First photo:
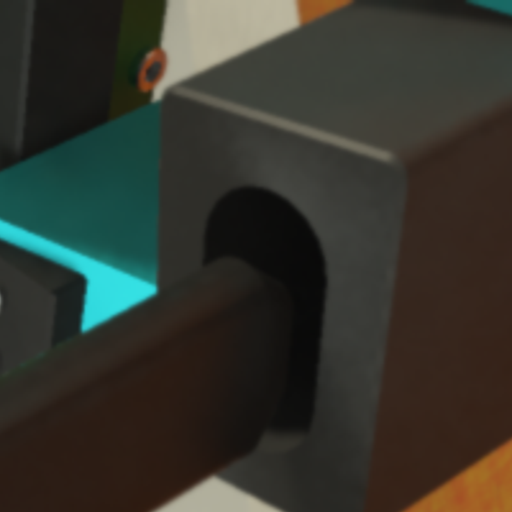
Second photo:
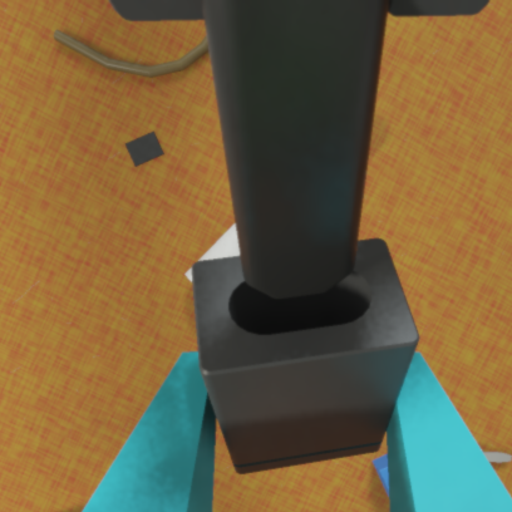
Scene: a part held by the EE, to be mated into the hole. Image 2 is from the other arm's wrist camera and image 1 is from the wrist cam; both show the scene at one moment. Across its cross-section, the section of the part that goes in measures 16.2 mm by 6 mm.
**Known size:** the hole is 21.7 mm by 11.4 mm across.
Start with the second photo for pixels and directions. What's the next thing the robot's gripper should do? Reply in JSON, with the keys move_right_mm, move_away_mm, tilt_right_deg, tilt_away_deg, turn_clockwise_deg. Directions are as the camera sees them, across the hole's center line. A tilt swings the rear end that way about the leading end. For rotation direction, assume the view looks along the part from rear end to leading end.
{"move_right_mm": 0.2, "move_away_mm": -1.8, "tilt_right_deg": 0, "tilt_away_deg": 0, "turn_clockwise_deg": 0}

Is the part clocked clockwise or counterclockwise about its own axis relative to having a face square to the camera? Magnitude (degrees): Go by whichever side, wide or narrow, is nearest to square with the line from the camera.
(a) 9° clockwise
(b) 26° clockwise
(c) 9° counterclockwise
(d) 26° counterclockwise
c
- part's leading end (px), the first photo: (270, 339)
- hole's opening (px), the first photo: (258, 325)
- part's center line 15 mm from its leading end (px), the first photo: (124, 422)
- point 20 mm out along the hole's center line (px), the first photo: (62, 436)
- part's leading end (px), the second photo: (299, 286)
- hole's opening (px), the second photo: (300, 299)
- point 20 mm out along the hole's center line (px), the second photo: (299, 189)
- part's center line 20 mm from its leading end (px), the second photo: (298, 173)
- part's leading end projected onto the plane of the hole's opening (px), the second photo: (299, 289)
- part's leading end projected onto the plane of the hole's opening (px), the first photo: (277, 335)

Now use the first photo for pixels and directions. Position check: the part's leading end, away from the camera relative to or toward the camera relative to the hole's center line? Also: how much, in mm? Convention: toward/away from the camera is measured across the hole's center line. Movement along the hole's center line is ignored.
1 mm toward

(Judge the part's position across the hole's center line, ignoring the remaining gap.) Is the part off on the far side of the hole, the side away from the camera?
No

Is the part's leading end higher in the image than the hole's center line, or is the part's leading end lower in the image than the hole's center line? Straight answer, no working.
lower
